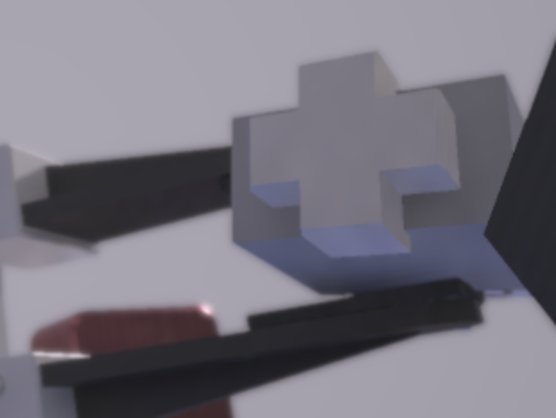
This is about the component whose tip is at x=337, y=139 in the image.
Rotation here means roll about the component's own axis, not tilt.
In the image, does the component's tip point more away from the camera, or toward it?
Toward
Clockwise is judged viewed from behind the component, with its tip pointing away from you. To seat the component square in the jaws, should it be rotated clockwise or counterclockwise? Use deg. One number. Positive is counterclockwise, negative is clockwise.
-8.3
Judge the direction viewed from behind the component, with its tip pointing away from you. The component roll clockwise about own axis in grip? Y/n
No
